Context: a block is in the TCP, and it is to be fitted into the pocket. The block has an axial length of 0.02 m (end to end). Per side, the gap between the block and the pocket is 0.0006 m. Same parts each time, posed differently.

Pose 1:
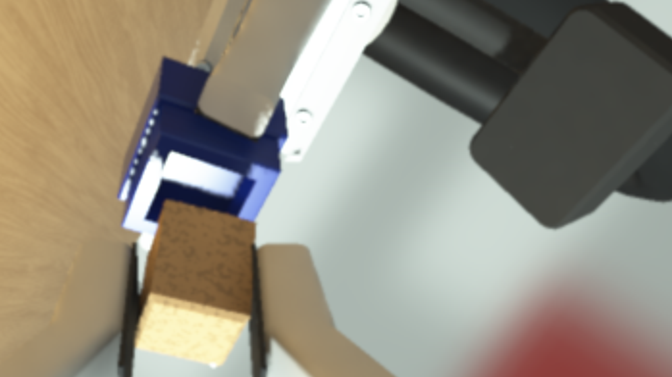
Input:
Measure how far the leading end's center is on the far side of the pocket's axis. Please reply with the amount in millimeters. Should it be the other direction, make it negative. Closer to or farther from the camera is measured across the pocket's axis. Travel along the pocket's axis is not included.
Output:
-2.2
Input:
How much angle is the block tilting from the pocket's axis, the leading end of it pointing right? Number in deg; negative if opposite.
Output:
+4
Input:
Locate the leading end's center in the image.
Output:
(200, 234)
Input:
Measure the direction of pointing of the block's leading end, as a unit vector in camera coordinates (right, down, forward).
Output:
[0.09, -0.76, 0.65]

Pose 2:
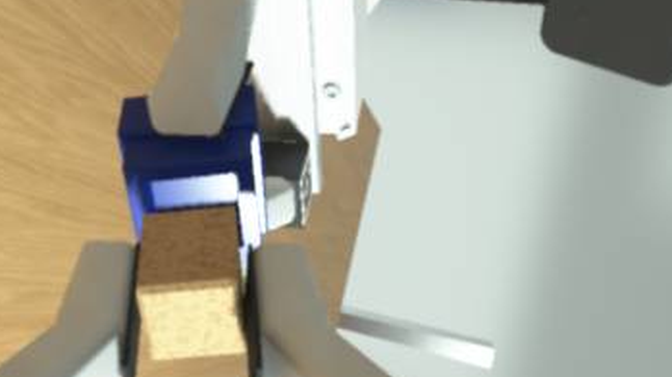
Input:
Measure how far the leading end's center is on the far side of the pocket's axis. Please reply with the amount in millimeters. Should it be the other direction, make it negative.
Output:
-0.4
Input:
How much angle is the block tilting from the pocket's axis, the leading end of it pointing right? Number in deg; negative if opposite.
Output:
0
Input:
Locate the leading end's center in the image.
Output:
(194, 243)
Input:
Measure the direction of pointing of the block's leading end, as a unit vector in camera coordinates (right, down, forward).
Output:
[0.00, -0.58, 0.81]

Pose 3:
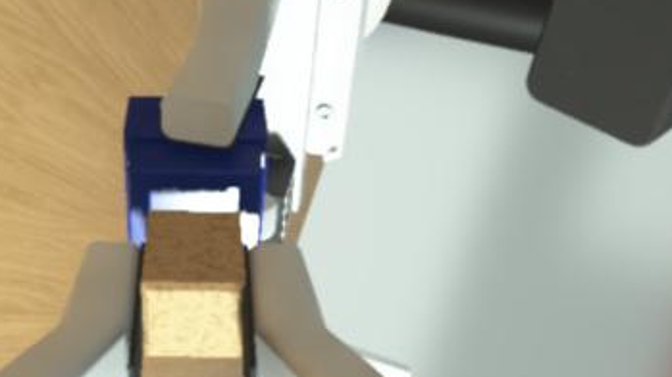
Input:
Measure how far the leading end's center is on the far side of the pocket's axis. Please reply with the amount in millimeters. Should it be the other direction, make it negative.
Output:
0.0
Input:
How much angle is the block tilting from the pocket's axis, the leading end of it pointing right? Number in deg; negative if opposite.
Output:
0
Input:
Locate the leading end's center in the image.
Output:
(194, 243)
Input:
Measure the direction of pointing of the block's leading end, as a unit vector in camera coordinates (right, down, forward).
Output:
[0.00, -0.59, 0.81]

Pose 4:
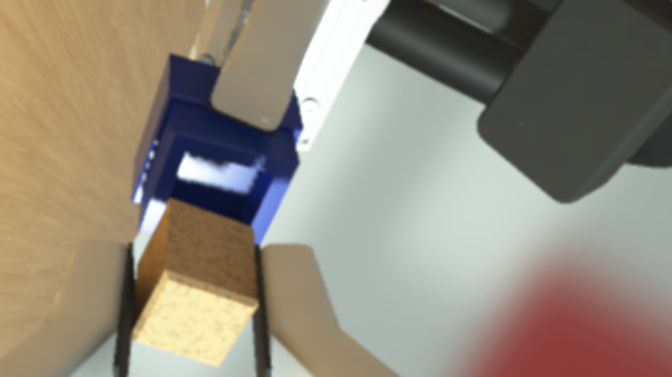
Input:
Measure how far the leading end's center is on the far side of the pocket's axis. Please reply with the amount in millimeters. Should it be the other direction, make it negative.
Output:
+2.0
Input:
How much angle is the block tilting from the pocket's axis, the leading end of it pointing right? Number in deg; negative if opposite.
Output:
+1
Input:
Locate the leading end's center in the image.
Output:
(194, 243)
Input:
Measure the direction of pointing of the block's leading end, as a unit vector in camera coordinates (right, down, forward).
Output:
[0.00, -0.59, 0.81]

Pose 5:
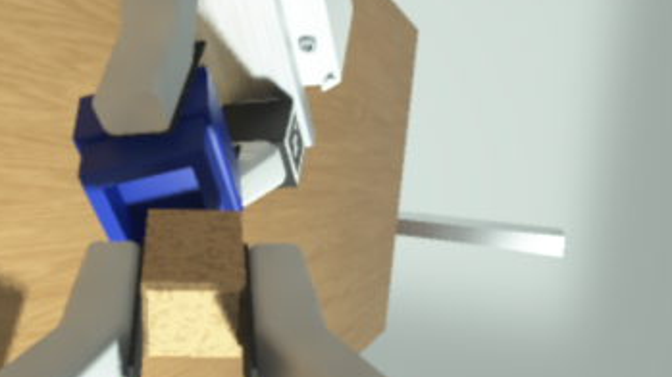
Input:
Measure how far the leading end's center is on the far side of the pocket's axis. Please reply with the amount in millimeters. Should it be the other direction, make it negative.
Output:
-0.8
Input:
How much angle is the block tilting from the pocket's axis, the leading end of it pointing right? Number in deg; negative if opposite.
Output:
+1
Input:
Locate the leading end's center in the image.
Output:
(194, 243)
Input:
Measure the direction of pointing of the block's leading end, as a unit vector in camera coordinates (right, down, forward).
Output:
[0.00, -0.59, 0.81]

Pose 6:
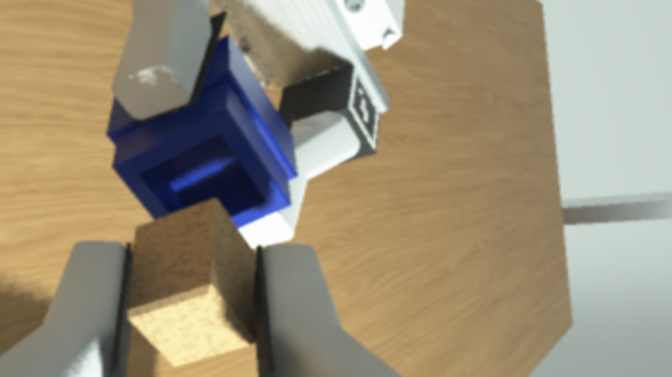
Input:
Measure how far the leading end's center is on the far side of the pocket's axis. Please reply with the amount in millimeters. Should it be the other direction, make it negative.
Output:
+5.0
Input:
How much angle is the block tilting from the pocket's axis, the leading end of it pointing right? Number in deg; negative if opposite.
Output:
+2
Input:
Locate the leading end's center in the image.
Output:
(198, 237)
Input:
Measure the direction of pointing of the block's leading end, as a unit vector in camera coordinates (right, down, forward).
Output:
[0.06, -0.70, 0.72]

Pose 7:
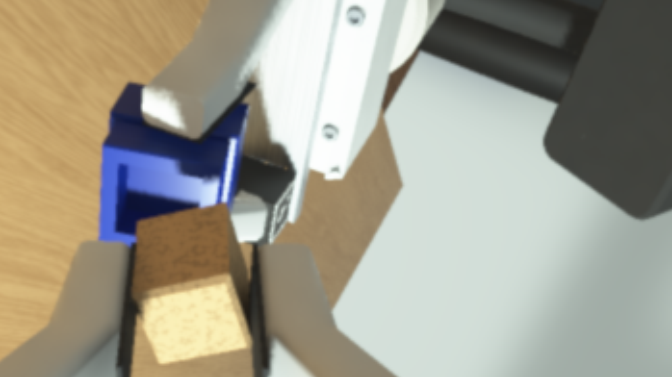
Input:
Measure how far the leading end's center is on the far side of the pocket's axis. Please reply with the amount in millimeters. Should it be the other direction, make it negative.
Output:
-7.3
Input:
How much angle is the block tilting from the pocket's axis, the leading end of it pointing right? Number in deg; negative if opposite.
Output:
-10
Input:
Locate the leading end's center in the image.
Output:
(194, 243)
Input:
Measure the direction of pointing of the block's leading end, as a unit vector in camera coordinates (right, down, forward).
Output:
[0.00, -0.59, 0.81]

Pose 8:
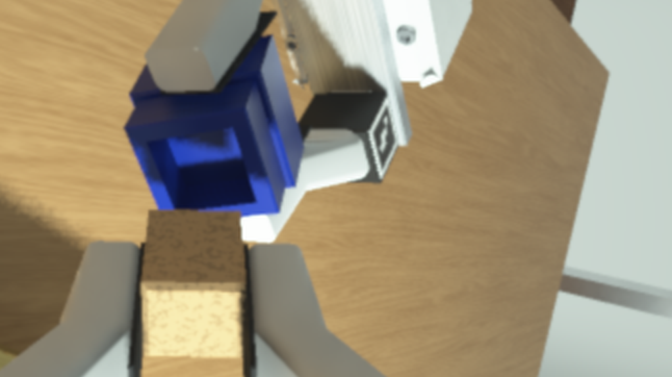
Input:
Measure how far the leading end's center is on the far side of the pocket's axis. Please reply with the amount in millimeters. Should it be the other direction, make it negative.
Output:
+4.6
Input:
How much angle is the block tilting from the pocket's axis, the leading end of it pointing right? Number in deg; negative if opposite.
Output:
-11
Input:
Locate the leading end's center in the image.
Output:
(194, 243)
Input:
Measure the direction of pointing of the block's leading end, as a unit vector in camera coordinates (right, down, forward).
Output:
[0.00, -0.59, 0.81]
